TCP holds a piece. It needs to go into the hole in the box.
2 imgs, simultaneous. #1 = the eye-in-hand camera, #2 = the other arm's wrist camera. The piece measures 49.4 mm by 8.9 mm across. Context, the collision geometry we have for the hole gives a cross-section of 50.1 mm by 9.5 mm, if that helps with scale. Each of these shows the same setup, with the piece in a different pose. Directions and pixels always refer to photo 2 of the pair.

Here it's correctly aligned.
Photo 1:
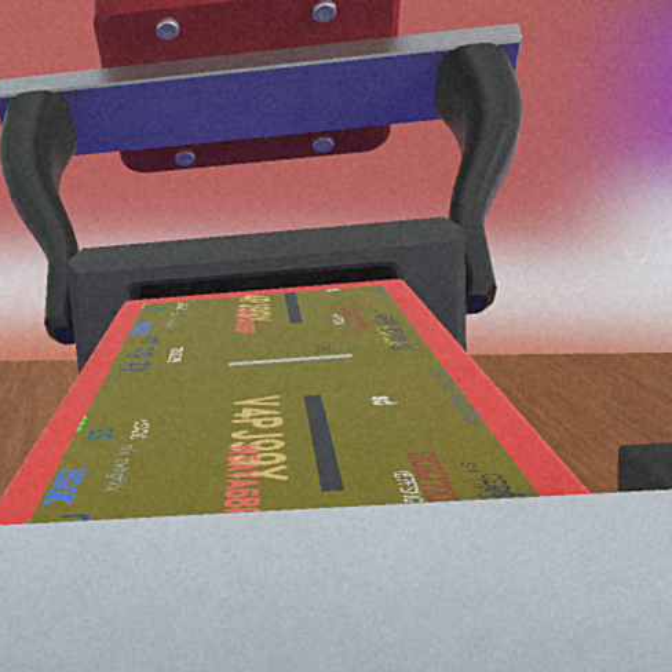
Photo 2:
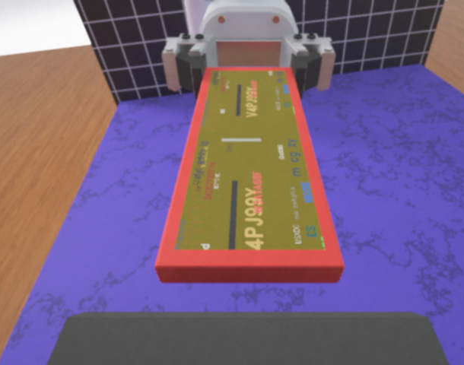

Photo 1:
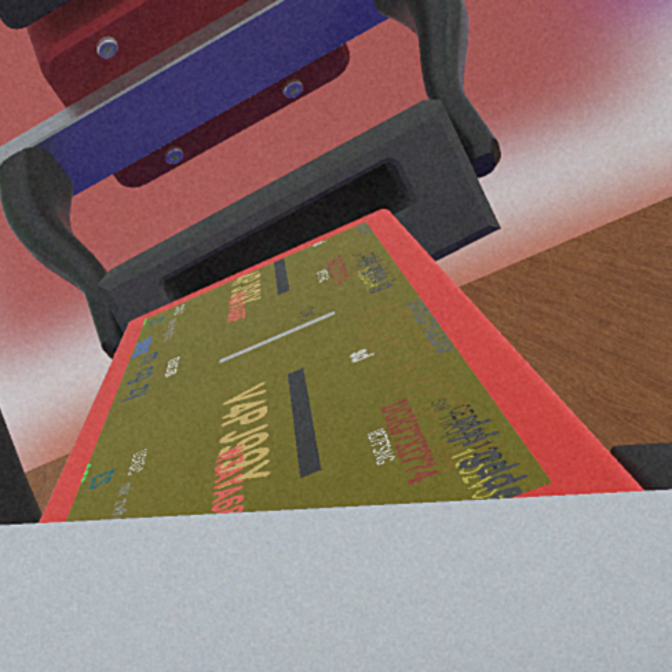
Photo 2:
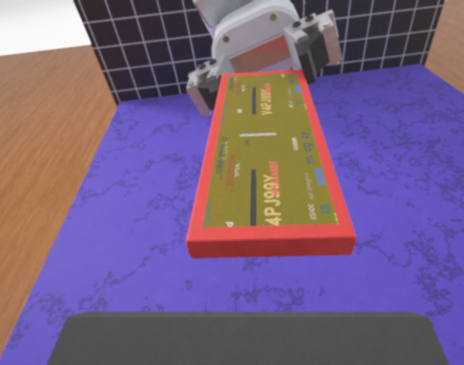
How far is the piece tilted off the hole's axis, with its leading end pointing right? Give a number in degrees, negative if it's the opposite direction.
-1
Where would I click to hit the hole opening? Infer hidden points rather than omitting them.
[249, 327]
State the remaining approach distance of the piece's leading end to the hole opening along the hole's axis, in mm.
23.3 mm

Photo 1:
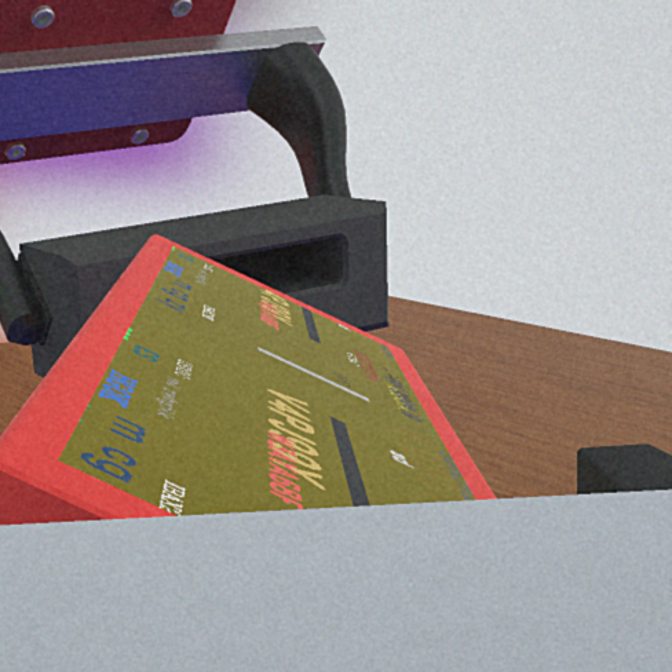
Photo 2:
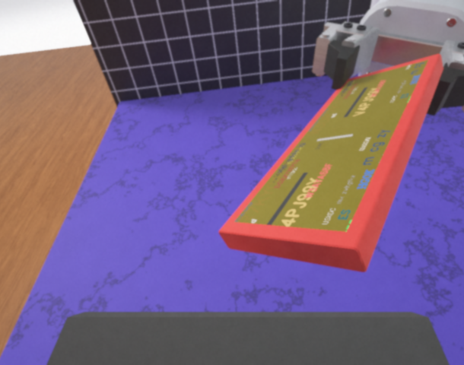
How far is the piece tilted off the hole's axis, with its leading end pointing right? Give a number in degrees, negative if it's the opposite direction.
-32
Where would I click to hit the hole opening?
[249, 327]
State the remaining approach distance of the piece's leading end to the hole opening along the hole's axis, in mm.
22.9 mm
